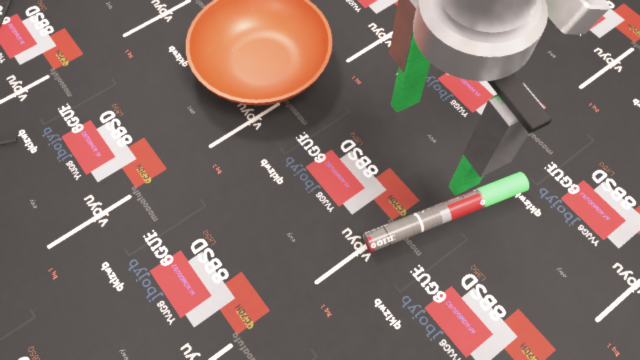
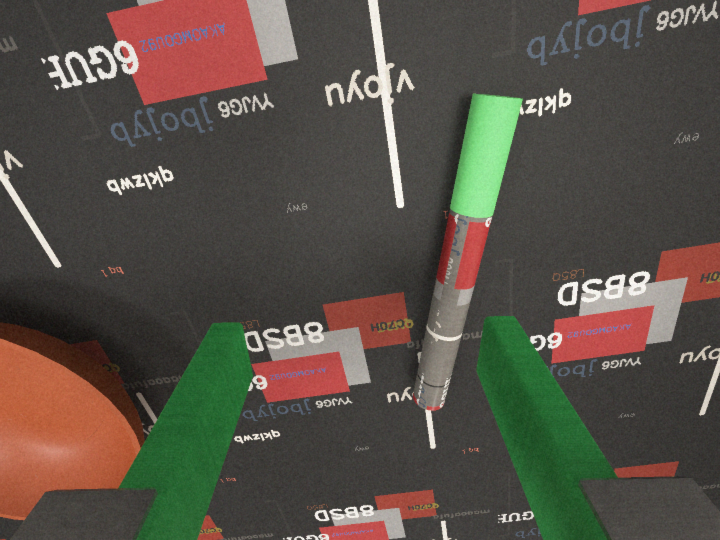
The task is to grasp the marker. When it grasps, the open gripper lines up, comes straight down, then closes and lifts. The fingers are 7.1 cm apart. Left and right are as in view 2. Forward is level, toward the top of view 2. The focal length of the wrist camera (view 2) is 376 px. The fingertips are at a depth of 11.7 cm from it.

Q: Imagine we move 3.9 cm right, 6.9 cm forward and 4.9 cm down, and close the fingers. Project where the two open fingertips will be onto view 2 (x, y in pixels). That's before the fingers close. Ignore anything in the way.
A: [373, 95] and [582, 90]

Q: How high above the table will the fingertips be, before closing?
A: 0.5 cm

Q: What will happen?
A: It's held firmly, and lifts cleanly.
